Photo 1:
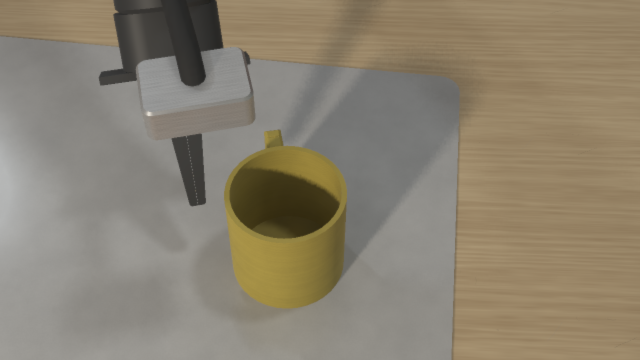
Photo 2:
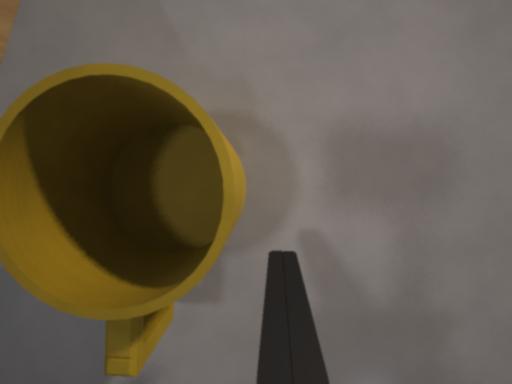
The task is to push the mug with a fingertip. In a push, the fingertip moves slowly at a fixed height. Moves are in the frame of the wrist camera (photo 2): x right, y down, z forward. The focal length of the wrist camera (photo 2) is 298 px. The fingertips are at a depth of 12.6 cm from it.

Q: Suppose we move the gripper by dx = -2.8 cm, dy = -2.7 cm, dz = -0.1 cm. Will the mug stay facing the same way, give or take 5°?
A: No

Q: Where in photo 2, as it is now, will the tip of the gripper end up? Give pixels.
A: (215, 189)

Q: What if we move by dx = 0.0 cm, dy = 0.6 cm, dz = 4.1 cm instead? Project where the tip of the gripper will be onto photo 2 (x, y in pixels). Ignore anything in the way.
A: (275, 250)

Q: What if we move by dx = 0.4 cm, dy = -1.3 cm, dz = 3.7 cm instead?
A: (282, 216)
